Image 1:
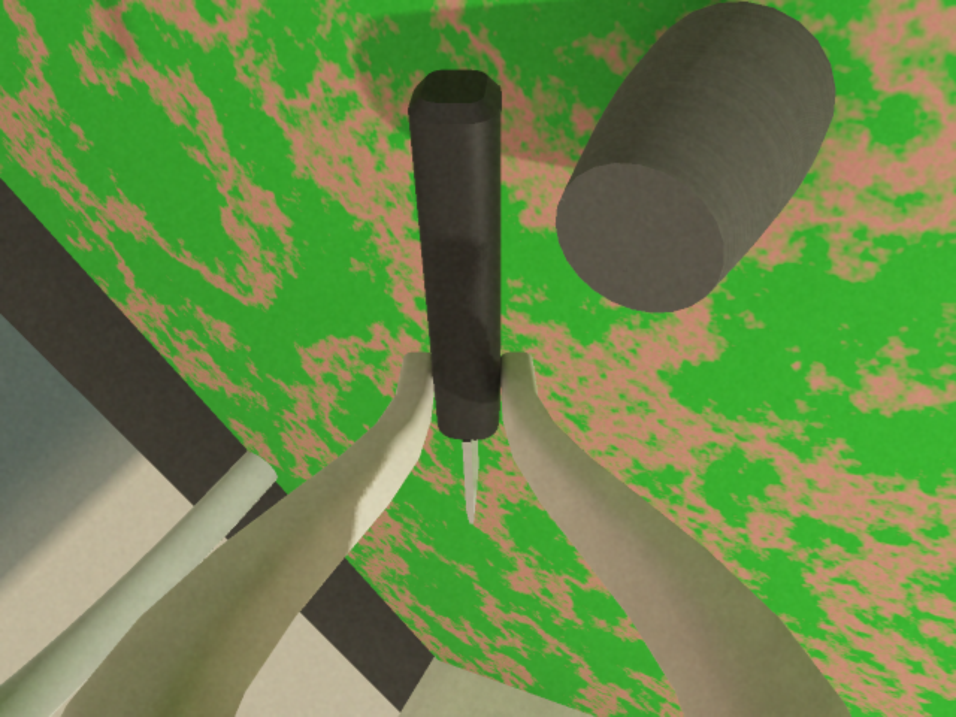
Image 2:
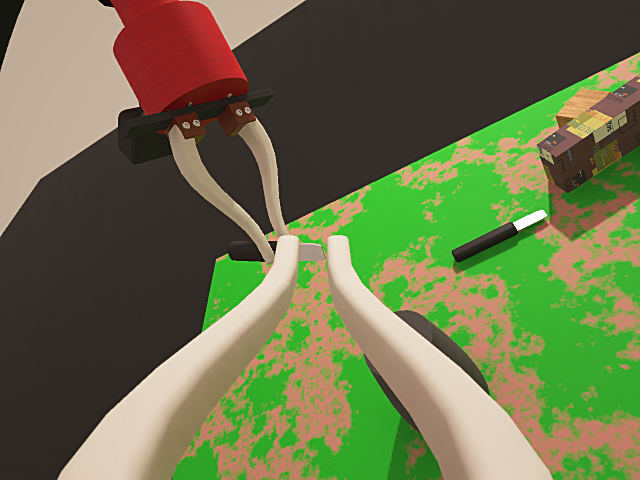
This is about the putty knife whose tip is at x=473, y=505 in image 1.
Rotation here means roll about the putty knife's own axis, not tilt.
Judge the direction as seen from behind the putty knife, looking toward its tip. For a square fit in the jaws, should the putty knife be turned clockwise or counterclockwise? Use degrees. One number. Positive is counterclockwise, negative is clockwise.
+5
